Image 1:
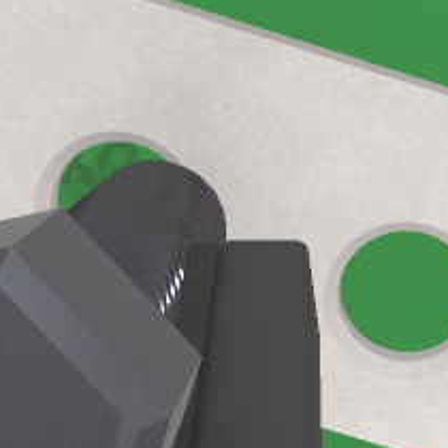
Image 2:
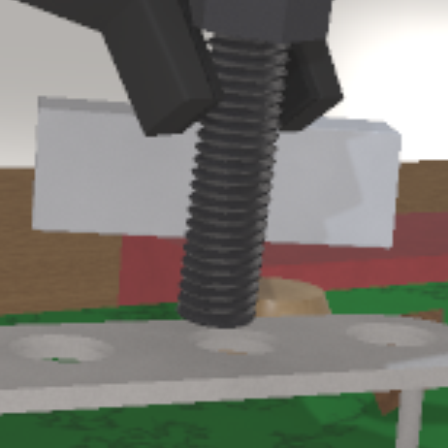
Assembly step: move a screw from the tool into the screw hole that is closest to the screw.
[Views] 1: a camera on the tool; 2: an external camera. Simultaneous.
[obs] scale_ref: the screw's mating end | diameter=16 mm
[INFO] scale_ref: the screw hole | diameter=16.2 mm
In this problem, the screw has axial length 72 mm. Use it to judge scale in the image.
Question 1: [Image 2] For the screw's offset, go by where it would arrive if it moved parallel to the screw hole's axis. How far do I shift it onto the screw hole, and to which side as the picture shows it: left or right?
4.4 mm to the right
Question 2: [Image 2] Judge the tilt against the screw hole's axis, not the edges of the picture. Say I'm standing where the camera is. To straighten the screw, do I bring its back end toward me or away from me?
Away
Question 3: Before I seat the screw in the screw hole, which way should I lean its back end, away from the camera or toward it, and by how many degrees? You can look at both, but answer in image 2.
Away from the camera, by 6 degrees.
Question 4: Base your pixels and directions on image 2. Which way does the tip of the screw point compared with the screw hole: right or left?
Left
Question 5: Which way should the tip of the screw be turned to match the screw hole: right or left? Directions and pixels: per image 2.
Right
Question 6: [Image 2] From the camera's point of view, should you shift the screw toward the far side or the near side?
The far side
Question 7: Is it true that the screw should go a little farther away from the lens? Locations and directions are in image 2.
Yes
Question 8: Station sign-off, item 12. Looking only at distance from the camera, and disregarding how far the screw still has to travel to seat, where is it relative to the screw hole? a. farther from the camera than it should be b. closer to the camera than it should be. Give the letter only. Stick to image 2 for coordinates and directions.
b
